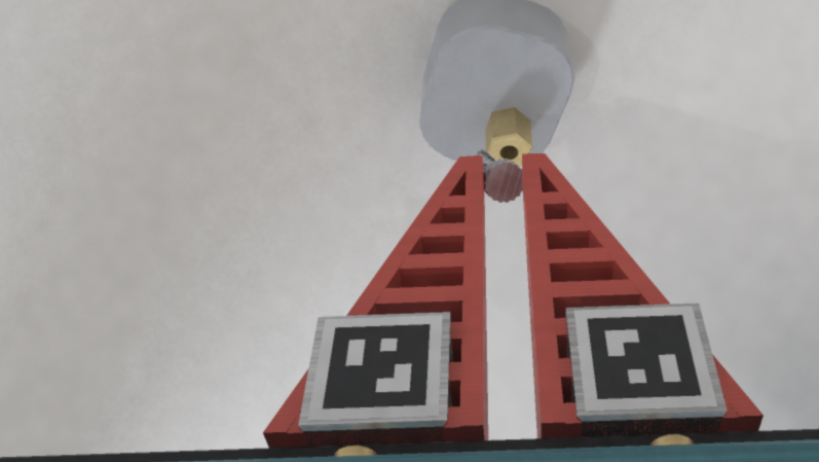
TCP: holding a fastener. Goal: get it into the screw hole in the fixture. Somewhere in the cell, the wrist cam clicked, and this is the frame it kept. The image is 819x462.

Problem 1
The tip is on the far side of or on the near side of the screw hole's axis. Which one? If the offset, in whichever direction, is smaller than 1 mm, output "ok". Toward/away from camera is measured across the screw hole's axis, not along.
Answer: near side
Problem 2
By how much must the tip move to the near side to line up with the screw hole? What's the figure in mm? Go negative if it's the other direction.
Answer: -4
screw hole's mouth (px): (509,152)
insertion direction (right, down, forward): [-0.02, -0.68, 0.74]
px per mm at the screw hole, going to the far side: 4.0
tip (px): (481,157)
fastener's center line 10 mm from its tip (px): (494,170)
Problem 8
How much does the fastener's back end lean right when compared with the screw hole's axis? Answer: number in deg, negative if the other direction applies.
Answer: 13.2
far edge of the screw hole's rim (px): (509,160)
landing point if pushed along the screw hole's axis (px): (481,136)
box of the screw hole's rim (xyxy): [499, 145, 518, 160]
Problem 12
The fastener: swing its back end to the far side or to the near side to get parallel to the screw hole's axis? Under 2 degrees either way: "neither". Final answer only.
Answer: far side
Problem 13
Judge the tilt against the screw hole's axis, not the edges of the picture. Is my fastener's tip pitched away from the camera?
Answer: Yes.
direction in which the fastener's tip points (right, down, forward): [-0.23, -0.30, 0.92]
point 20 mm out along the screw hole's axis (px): (512,222)
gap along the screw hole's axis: 6 mm
